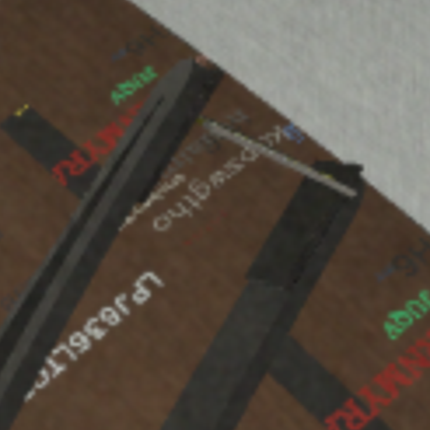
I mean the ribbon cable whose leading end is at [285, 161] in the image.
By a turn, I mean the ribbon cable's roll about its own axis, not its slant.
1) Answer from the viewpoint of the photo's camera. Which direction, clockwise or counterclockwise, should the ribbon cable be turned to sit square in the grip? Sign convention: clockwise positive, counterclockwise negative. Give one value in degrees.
8.4

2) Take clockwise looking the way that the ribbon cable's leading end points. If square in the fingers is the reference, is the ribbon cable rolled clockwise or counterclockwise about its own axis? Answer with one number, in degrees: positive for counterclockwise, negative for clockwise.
-8.4
